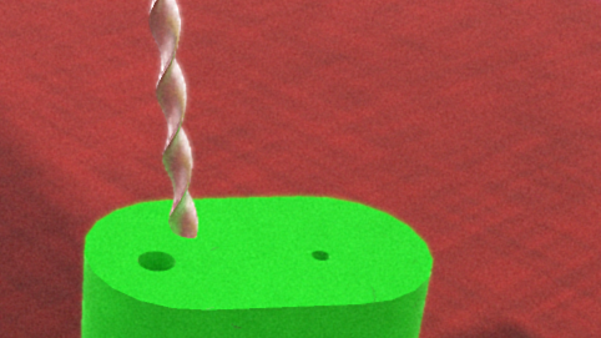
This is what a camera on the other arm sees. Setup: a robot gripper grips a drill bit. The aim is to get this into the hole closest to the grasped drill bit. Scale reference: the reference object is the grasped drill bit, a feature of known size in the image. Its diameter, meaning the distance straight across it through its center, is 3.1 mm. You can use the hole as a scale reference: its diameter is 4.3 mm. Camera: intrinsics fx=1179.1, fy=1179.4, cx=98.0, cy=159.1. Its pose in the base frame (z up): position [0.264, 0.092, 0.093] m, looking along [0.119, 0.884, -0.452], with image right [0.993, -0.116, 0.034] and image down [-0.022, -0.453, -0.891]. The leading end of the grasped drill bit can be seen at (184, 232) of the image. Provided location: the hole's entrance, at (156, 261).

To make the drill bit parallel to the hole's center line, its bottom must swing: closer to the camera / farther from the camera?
closer

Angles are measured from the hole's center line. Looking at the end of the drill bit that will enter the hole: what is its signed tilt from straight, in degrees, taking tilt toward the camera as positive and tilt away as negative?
-6°

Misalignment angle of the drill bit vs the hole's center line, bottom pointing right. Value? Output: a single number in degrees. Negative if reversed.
8

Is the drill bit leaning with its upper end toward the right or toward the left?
Its upper end is leaning toward the left.

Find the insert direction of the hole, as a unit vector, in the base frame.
[0.00, 0.00, -1.00]

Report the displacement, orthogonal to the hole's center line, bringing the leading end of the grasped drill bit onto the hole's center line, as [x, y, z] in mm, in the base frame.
[-1.8, 4.9, 0.0]

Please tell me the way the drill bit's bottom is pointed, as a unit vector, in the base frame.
[0.16, 0.07, -0.98]

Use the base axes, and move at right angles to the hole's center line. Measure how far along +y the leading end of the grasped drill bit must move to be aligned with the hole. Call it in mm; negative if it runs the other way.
5

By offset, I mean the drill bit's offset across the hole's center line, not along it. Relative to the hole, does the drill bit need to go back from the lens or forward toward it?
Back from the lens, 4 mm.

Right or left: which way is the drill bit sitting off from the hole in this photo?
right

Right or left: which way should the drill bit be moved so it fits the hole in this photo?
left

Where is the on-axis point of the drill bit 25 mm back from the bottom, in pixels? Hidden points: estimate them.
(164, 20)

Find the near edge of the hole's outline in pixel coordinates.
(155, 271)

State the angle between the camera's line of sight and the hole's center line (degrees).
58°

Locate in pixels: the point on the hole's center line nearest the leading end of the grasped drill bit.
(159, 210)

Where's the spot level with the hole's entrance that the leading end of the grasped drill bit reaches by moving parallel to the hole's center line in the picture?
(180, 284)

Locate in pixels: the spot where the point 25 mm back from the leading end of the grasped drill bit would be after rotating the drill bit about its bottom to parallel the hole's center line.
(201, 9)
